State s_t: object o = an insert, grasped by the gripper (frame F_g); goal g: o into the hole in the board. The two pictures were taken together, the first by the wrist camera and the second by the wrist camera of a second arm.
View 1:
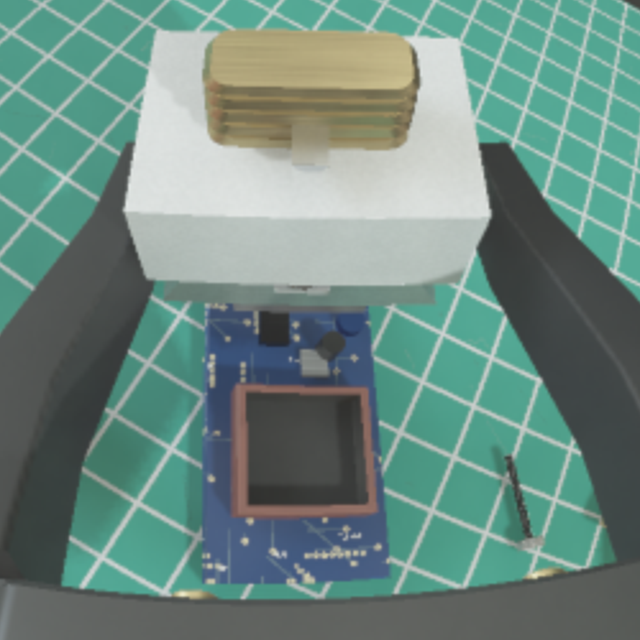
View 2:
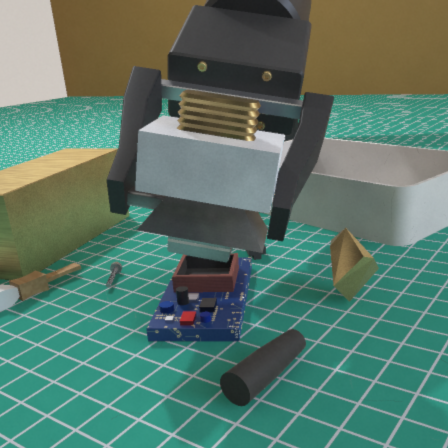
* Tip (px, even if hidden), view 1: x=299, y=258
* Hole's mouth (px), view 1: x=306, y=448
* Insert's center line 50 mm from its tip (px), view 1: x=308, y=120
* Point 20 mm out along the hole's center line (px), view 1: x=330, y=431
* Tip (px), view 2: x=203, y=246
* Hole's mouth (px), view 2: x=206, y=264
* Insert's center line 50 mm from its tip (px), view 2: x=216, y=134
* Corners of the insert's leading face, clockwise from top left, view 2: x=181, y=231, x=234, y=240, x=226, y=262, x=168, y=251
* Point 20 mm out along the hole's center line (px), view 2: x=203, y=228
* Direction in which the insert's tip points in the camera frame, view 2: [-0.12, 0.88, 0.46]
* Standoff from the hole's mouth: 25 mm
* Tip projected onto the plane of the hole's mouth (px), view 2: x=207, y=294
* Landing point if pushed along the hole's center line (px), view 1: x=276, y=299

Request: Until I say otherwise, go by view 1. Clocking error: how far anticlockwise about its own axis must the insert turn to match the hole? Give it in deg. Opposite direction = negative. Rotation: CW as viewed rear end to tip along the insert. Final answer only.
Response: 2

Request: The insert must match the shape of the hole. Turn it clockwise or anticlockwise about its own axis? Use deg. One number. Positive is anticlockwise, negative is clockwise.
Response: 2

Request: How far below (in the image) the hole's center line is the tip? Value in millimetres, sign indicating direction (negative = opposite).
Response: -38

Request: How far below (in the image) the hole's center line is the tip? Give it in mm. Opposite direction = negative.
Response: -38

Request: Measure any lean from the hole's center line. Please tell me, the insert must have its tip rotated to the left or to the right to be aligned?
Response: To the left.

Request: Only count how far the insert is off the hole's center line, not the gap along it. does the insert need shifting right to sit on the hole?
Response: yes
